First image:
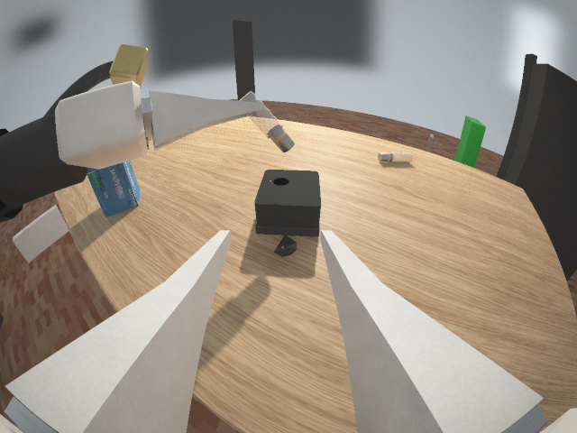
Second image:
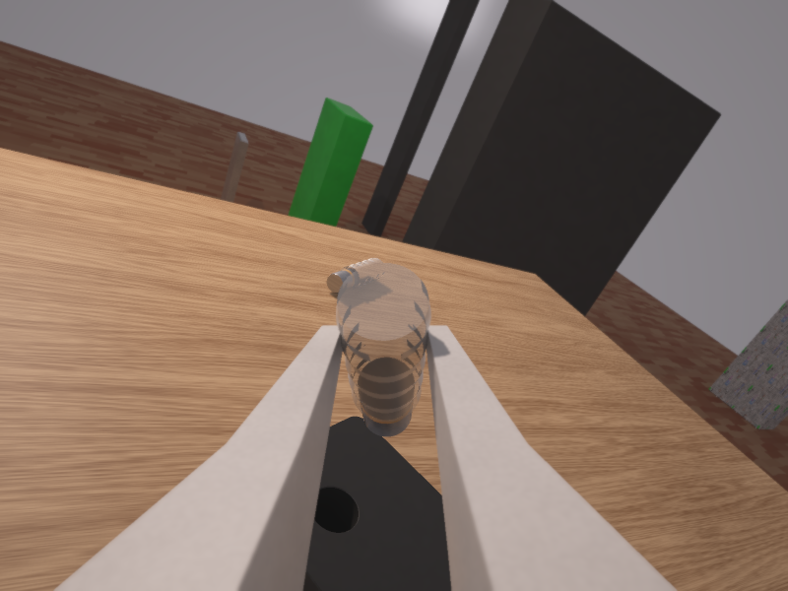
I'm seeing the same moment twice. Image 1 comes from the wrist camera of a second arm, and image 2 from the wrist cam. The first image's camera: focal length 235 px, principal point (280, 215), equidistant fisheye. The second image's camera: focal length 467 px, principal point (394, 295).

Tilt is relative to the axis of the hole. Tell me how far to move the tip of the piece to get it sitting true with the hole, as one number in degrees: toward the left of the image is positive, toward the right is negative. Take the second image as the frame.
9.4°
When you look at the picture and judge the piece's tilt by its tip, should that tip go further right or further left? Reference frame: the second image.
The tip should go further left.
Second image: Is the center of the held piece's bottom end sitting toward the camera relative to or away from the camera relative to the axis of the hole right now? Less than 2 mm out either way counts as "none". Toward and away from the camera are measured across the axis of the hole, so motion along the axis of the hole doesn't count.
away
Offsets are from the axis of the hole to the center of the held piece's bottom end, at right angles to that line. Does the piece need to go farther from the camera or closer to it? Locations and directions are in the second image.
Closer to the camera, by 8.1 mm.
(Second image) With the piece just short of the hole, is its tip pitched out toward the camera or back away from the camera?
Back away from the camera
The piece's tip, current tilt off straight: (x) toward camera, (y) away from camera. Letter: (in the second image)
y
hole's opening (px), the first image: (281, 181)
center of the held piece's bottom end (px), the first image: (288, 147)
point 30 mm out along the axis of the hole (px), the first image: (280, 154)
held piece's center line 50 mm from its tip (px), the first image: (254, 108)
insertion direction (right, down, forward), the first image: [0.02, 0.79, 0.61]
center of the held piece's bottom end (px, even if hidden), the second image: (387, 412)
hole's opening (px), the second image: (335, 508)
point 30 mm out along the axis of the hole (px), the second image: (368, 442)
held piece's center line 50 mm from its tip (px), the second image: (384, 334)
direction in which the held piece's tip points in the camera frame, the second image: [0.00, 0.54, 0.84]
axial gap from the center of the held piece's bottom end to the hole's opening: 36.1 mm
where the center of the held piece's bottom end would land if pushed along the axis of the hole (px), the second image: (346, 491)
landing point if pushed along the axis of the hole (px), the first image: (288, 180)
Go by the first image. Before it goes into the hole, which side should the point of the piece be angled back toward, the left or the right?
It should be angled back toward the left.
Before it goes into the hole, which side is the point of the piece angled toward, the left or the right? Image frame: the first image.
It's angled toward the right.
